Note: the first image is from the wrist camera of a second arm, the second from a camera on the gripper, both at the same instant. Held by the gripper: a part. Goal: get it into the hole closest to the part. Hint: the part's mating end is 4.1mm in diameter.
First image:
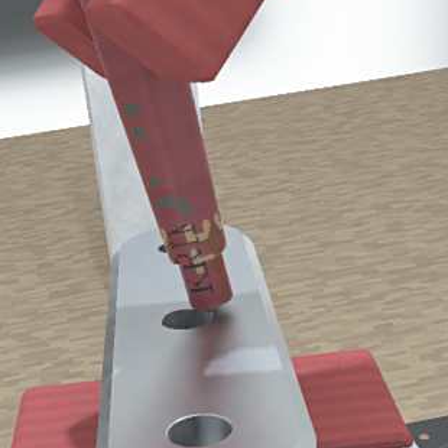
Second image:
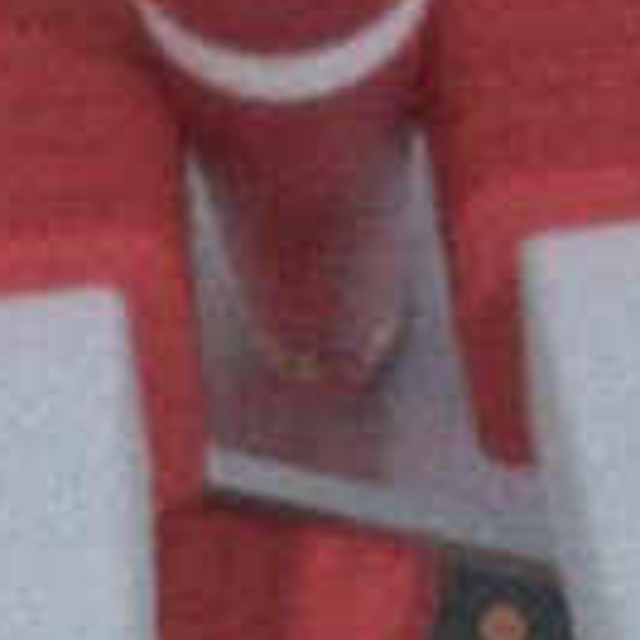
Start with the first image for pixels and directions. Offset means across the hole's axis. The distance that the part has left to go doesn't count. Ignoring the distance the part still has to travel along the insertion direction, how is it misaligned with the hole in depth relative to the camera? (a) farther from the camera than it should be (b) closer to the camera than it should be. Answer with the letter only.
a
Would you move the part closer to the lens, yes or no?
Yes
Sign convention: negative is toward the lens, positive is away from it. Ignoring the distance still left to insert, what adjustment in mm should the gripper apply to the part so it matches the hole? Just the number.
-1.7
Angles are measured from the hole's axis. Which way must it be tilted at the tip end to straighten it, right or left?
left
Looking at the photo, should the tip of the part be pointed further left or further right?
It should be pointed further left.
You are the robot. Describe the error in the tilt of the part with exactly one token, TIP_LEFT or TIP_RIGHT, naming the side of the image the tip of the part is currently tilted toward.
TIP_RIGHT
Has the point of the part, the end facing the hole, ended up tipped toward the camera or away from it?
Toward the camera
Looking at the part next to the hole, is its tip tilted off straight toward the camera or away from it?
Its tip is tilted off toward the camera.
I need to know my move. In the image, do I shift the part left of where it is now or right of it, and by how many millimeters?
Left of it, 2.5 mm
